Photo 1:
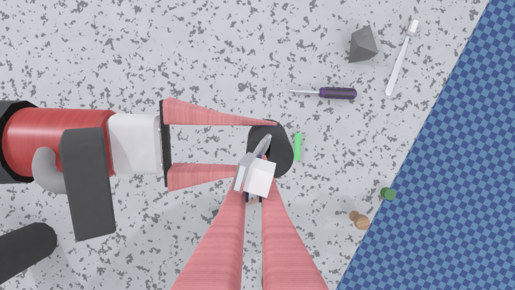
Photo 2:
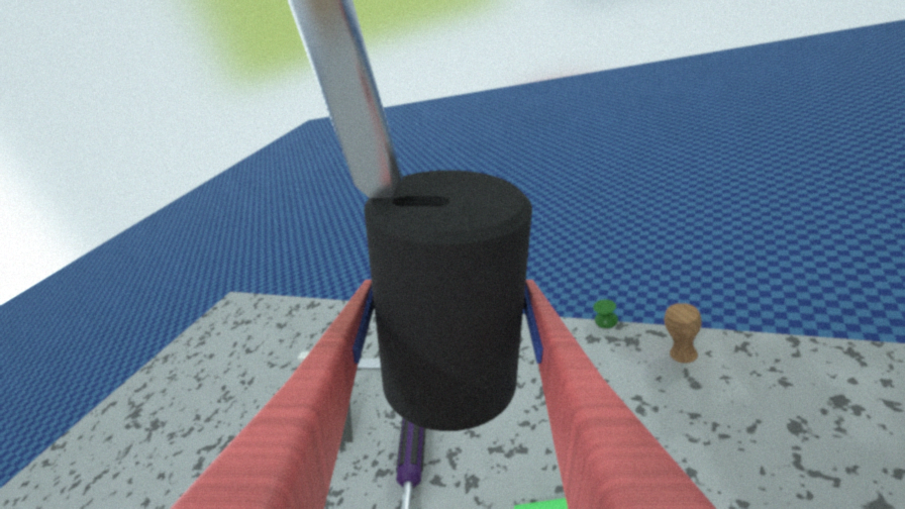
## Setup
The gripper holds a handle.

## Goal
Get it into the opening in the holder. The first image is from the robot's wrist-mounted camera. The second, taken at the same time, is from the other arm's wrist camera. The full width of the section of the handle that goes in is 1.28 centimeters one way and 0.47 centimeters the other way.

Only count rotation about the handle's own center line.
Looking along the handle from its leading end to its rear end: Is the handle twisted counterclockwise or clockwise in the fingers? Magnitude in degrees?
Counterclockwise, 15°
